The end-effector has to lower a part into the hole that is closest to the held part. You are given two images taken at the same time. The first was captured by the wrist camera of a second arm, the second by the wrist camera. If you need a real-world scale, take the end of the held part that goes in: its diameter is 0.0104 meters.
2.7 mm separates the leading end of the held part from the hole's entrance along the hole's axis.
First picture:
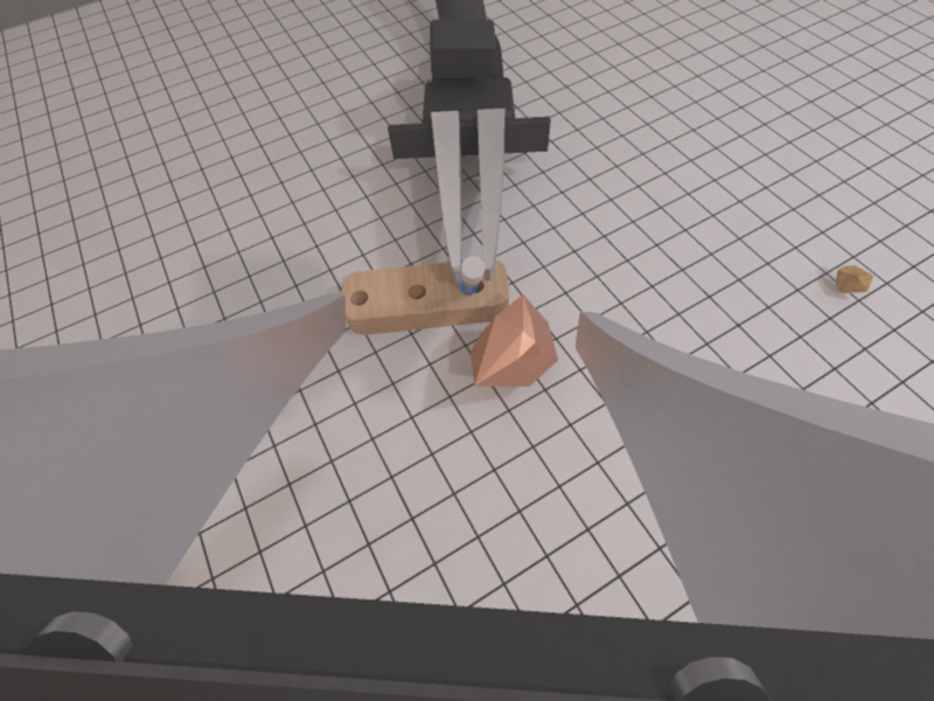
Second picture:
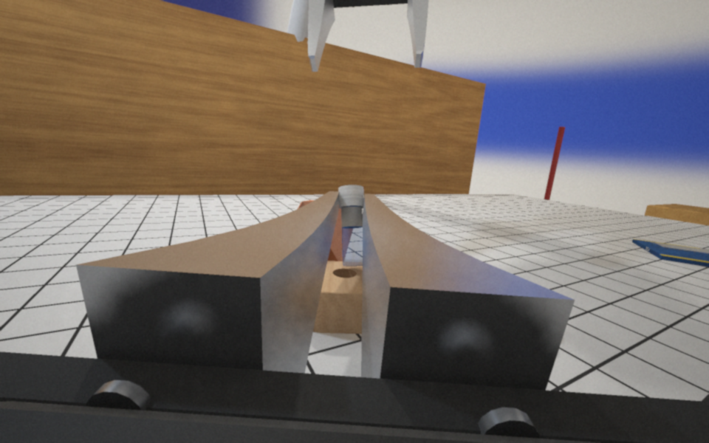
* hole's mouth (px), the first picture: [475, 285]
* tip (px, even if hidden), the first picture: [468, 287]
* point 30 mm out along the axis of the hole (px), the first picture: [473, 253]
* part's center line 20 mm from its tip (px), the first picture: [470, 277]
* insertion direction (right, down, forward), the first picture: [0.05, 0.48, 0.88]
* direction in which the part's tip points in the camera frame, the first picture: [-0.06, 0.15, 0.99]
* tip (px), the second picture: [353, 265]
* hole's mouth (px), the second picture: [344, 273]
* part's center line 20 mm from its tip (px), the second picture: [352, 224]
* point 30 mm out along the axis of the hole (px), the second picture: [348, 210]
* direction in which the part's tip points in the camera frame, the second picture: [0.03, 0.99, -0.13]
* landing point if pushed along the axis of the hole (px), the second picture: [353, 271]
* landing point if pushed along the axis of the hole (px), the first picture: [468, 290]
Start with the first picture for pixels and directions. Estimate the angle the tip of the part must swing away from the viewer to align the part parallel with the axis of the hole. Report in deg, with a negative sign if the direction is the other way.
-20
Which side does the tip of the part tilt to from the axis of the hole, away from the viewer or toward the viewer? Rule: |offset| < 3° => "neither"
away
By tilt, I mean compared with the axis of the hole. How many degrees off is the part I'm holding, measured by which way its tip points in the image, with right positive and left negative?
-5°
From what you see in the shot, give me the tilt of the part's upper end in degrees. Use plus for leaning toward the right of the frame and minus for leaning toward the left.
5°
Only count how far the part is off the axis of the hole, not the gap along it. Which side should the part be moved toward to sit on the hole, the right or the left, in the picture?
right
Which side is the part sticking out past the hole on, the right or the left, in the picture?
left
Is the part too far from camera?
No
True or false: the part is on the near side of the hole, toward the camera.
True
